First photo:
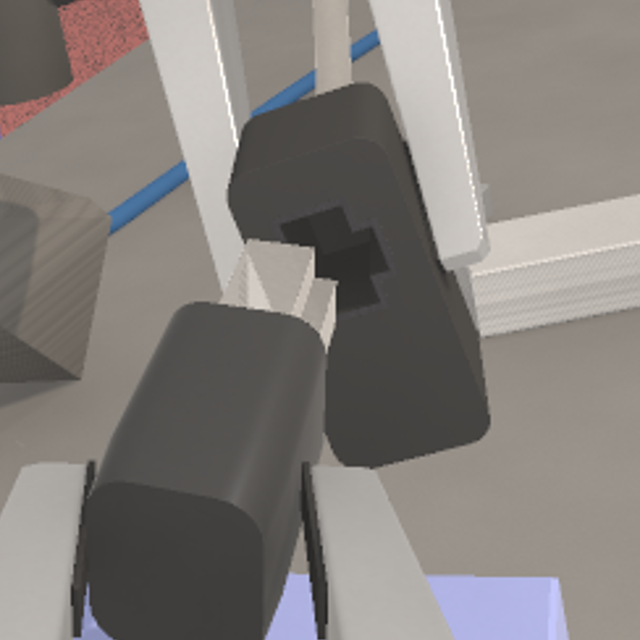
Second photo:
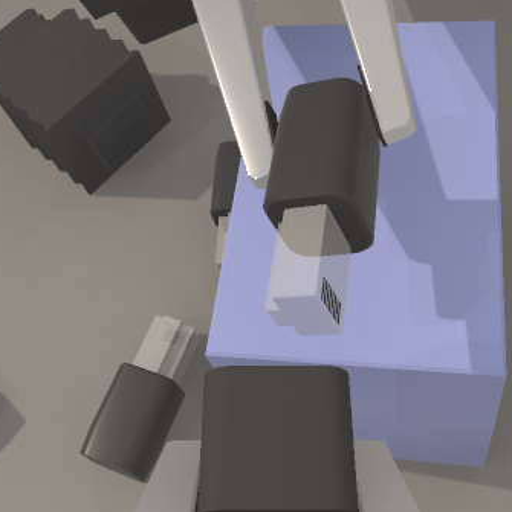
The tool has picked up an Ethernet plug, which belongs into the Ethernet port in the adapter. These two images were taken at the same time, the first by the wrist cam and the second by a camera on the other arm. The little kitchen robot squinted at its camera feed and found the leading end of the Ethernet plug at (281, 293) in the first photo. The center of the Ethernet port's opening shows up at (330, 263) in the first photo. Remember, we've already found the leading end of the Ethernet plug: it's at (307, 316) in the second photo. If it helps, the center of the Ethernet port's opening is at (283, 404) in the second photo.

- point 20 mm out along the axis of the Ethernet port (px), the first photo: (323, 366)
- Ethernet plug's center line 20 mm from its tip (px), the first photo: (233, 418)
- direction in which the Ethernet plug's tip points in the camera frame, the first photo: [0.27, -0.34, 0.90]
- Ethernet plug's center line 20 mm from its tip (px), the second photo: (322, 201)
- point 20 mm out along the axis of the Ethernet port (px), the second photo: (281, 274)
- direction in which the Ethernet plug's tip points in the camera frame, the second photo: [-0.14, 0.78, -0.60]
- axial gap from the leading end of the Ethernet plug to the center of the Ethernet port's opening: 11.1 mm
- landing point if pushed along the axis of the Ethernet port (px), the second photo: (310, 393)
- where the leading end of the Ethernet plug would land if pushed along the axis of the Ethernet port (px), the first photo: (287, 241)
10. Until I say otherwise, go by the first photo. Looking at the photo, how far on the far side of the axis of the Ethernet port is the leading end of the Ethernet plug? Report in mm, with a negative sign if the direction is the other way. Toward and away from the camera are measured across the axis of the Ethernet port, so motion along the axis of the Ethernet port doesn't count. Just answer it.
-2.0
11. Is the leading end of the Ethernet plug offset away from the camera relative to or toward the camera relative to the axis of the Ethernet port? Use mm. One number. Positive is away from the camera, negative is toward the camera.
-2.0
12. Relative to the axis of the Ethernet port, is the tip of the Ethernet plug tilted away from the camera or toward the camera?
toward
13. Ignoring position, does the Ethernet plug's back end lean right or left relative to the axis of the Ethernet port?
left
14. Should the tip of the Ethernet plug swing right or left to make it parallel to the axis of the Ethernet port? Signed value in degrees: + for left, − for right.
8
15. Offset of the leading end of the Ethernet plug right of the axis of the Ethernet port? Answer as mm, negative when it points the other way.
-4.7
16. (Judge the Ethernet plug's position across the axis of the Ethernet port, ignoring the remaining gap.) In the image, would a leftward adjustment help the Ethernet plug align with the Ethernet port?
No
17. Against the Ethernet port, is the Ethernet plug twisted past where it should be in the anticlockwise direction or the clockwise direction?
clockwise
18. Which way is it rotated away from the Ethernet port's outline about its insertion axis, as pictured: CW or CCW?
CW
